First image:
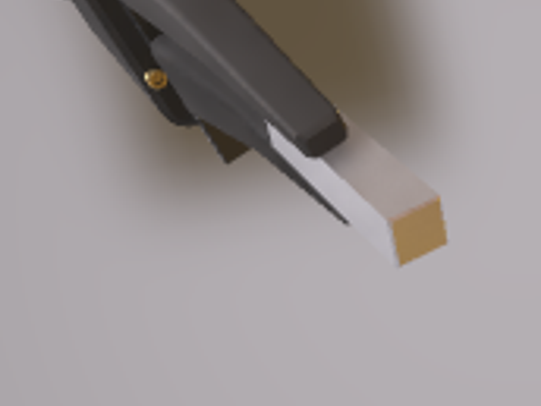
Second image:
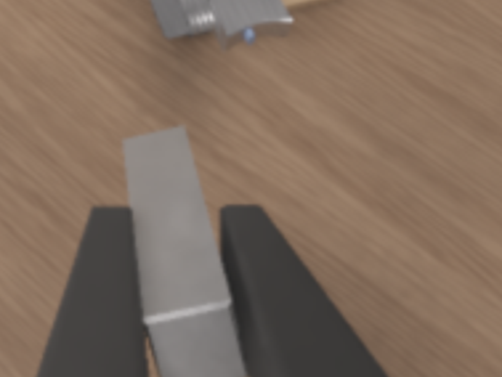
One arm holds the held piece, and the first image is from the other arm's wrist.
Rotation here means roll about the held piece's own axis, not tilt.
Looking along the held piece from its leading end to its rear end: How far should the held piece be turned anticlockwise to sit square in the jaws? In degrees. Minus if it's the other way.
14
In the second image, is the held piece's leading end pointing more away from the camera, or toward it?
away
